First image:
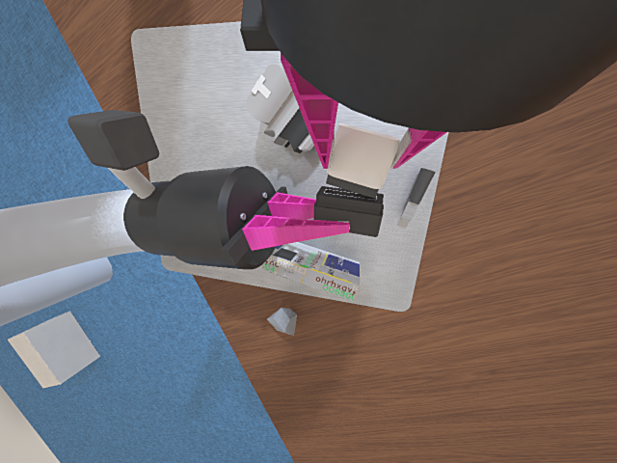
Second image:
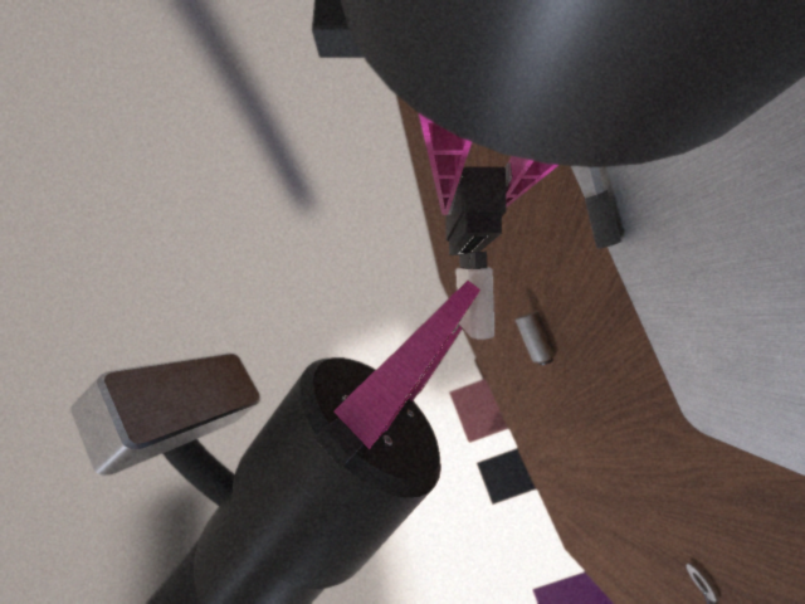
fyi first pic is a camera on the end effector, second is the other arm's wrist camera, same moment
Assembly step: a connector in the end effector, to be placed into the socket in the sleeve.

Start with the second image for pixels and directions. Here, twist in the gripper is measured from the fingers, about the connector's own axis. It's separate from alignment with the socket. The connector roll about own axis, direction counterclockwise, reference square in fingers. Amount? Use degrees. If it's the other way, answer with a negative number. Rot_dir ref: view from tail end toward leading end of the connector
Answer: -17
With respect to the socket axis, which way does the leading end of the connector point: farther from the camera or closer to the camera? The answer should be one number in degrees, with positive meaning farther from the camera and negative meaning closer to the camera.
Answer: -11
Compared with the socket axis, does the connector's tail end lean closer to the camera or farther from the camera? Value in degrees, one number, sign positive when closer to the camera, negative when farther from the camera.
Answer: -11
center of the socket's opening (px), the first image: (349, 194)
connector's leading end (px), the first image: (350, 189)
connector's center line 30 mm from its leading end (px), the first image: (366, 140)
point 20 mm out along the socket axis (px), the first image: (353, 163)
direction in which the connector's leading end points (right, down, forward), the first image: [-0.19, 0.80, 0.57]
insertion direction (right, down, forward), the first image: [0.00, 0.80, 0.60]
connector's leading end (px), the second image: (471, 253)
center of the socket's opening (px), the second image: (471, 245)
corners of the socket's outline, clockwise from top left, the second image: (474, 235), (487, 235), (468, 253), (459, 253)
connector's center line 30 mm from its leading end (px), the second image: (474, 319)
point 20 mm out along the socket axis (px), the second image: (471, 291)
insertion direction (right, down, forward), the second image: [0.00, -1.00, 0.03]
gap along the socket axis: 3 mm
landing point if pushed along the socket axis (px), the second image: (471, 245)
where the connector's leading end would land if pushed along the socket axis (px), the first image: (349, 194)
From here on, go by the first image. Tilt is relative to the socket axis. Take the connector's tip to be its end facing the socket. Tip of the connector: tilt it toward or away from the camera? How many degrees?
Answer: Away, 3°
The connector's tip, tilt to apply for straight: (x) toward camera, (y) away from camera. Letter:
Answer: y
